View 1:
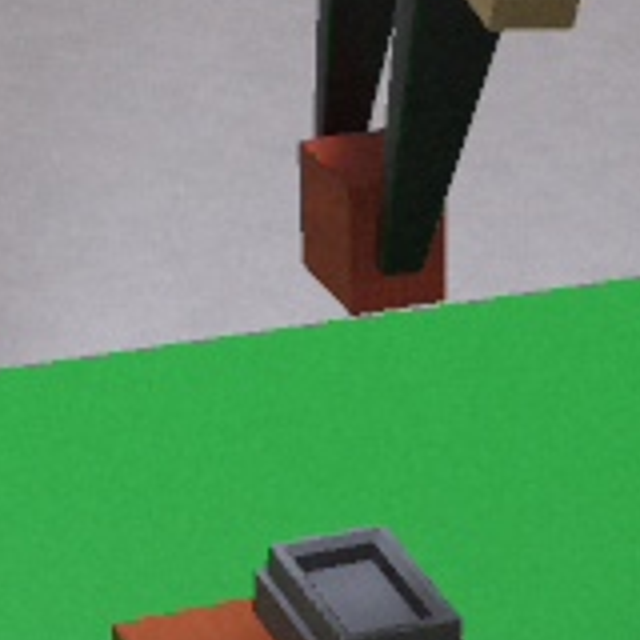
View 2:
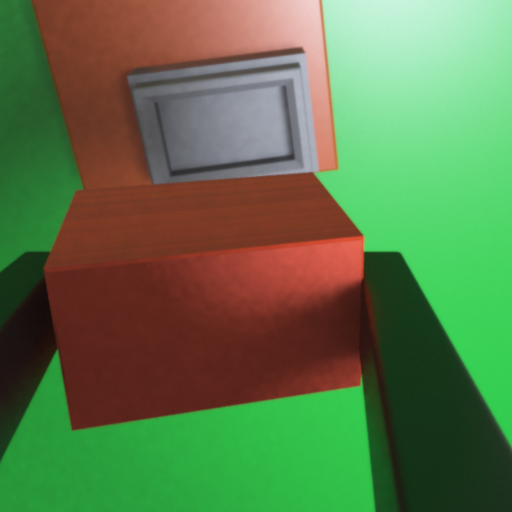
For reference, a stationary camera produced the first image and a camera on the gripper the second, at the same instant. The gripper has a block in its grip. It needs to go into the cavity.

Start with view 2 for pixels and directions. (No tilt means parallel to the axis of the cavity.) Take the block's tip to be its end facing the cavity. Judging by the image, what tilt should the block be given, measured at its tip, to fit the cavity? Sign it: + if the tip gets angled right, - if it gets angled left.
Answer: 7°
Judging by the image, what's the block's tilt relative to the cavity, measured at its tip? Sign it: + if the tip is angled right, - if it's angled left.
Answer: -7°
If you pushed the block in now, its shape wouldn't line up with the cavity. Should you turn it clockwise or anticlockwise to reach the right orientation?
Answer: Turn it anticlockwise.
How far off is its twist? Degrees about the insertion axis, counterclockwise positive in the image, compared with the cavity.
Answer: -6
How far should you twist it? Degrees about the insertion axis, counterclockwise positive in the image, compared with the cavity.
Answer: +6
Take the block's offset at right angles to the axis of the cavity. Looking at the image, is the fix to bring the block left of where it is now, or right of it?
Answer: The fix is to bring it right.
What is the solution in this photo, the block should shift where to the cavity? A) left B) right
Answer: B
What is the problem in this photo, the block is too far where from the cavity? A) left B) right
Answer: A
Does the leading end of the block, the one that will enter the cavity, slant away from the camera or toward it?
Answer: away
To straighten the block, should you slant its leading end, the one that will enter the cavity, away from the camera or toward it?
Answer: toward
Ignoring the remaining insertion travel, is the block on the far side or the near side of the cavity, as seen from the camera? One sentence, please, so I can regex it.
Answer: It is on the near side.
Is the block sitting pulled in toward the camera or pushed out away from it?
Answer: Pulled in toward the camera, 4.1 mm.
